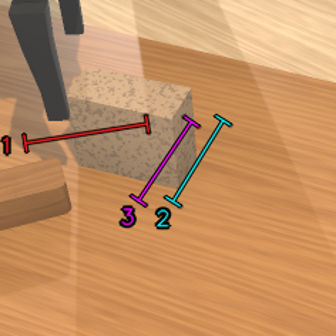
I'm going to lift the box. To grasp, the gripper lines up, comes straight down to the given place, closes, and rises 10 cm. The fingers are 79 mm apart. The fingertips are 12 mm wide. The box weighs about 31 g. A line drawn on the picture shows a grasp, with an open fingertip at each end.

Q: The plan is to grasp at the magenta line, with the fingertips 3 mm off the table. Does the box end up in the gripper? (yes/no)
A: yes
